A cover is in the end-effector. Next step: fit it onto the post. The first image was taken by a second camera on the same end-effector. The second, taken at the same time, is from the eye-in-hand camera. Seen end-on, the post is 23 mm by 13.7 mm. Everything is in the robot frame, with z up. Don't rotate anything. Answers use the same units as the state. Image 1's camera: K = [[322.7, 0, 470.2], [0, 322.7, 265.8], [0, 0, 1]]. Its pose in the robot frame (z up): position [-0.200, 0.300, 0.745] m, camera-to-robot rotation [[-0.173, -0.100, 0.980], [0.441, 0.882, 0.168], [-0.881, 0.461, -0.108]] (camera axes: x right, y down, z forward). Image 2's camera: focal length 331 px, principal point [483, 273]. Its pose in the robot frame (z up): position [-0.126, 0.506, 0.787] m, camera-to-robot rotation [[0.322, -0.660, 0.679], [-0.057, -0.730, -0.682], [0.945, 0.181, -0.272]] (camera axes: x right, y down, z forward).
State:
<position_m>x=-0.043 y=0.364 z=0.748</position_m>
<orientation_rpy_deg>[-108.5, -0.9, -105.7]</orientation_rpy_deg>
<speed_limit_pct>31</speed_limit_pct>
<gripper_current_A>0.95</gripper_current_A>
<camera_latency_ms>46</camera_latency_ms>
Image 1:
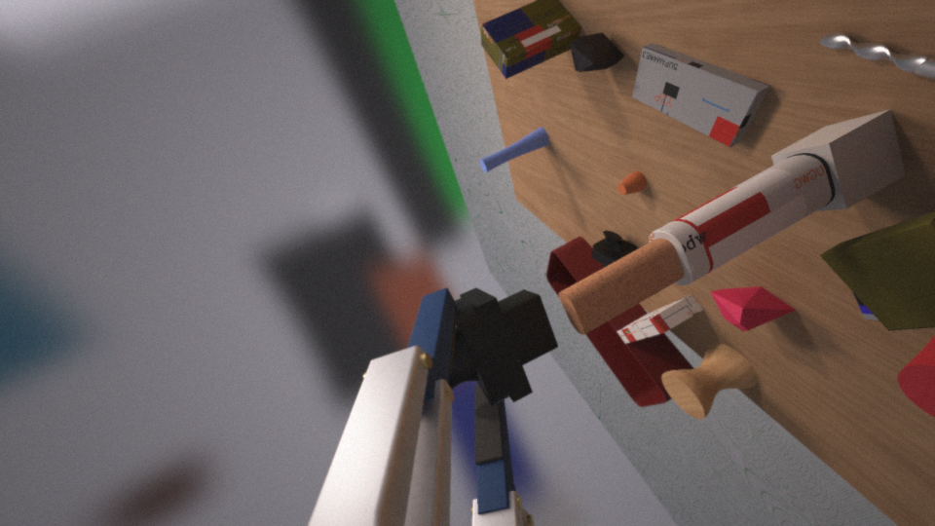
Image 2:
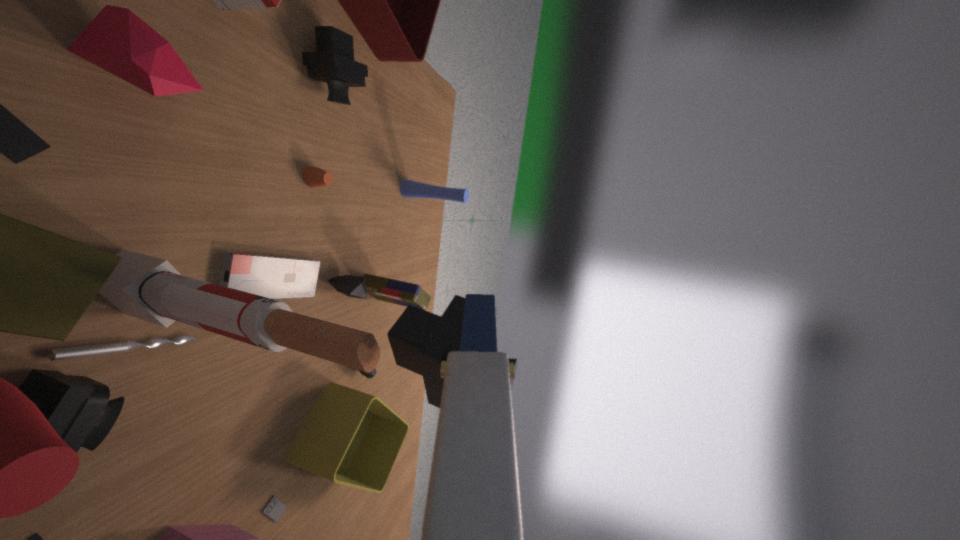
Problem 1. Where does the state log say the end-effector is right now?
x=-0.043 y=0.364 z=0.748
